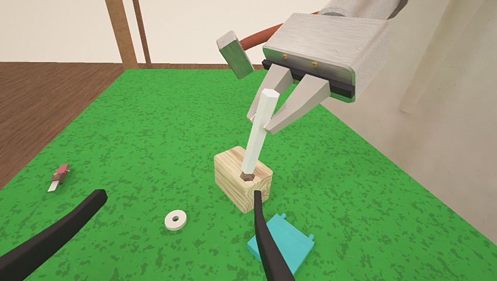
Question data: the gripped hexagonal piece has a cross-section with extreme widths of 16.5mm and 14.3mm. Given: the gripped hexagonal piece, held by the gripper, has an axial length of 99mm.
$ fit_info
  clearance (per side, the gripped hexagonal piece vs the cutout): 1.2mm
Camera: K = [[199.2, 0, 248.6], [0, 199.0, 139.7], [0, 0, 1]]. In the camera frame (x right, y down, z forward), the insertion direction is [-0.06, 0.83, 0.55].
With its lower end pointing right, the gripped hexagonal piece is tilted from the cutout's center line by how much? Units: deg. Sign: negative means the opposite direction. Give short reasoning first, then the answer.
Lower end at (247, 169)
50 mm back along its center line: (257, 136)
If it were straight, that would be at (250, 132)
The difference has a component of 7.3 px right
At about 0.98 px/mm, that's 7.3 / 0.98 = 7.4 mm
Its top leans asin(7.4 / 50) = 9° that way, so its lower end points left
So: -9
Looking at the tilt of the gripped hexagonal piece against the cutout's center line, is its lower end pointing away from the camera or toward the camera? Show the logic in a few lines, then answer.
Lower end at (247, 169)
50 mm back along its center line: (257, 136)
If it were straight, that would be at (250, 132)
The difference has a component of 2.8 px toward the camera
At about 0.52 px/mm, that's 2.8 / 0.52 = 5.4 mm
Its top leans asin(5.4 / 50) = 6° that way, so its lower end points away from the camera
So: Away
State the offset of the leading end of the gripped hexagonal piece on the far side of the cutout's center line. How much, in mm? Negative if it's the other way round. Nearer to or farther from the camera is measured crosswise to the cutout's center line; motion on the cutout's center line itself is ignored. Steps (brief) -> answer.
Lower end at (247, 169), cutout at (247, 176)
Gap along the axis ≈ 8.8 mm
Pushed straight in, it lands at (247, 174)
Its miss has a component of 1.4 px away from the camera
Scale that way ≈ 0.59 px/mm
Offset = 1.4 / 0.59 = 2.4 mm
So: 2.4
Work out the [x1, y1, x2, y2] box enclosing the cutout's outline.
[239, 171, 255, 181]
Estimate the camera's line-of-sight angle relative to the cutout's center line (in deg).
46
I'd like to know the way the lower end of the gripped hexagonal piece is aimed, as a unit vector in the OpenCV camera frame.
[-0.20, 0.74, 0.64]
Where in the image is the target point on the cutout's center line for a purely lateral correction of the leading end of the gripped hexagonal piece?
(247, 170)
